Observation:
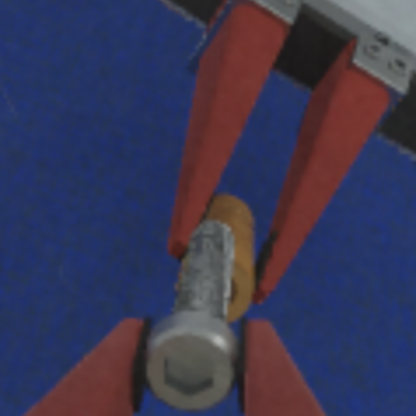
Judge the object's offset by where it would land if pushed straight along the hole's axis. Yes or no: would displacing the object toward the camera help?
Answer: No
